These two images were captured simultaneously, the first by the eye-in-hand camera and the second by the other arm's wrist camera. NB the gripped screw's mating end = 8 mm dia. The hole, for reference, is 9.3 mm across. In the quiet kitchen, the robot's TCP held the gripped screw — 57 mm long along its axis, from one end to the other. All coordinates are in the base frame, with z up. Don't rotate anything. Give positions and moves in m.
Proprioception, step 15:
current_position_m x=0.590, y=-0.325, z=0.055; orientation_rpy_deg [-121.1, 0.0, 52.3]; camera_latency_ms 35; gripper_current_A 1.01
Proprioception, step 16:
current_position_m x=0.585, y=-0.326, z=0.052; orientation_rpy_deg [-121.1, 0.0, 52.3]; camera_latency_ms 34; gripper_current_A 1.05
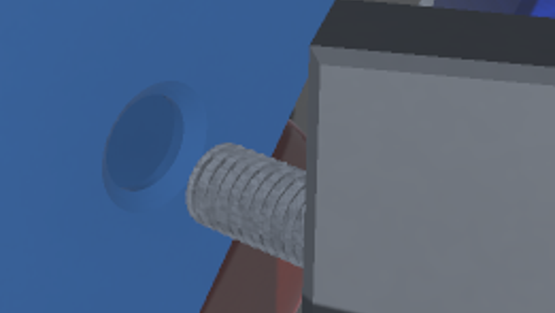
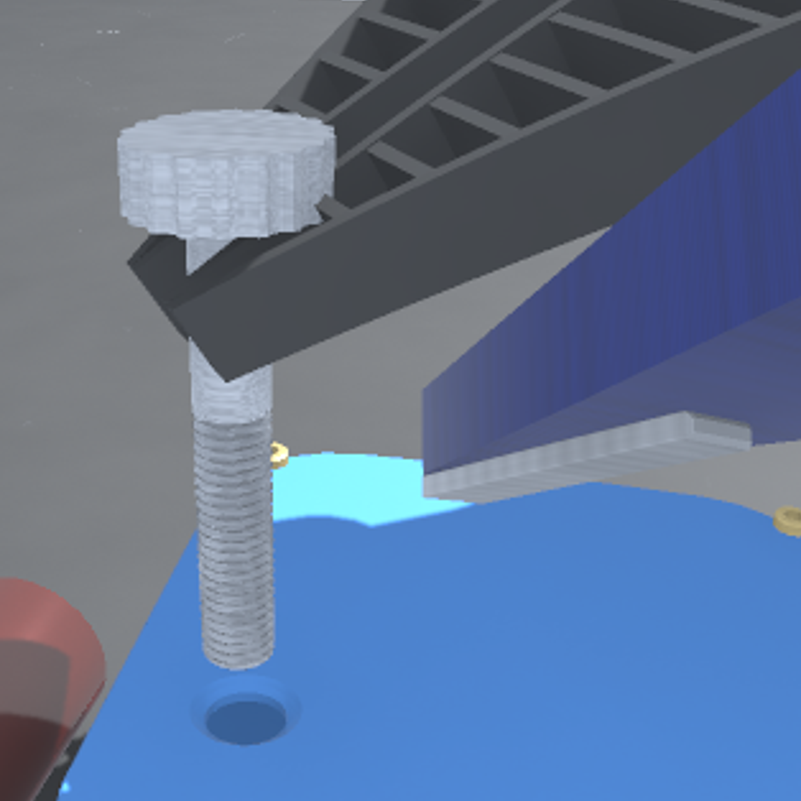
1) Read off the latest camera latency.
34 ms

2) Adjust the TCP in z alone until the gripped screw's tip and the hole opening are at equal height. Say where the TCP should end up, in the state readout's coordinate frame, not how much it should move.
x=0.585, y=-0.326, z=0.045

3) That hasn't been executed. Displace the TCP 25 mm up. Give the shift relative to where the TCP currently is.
x=0.000, y=0.000, z=0.025
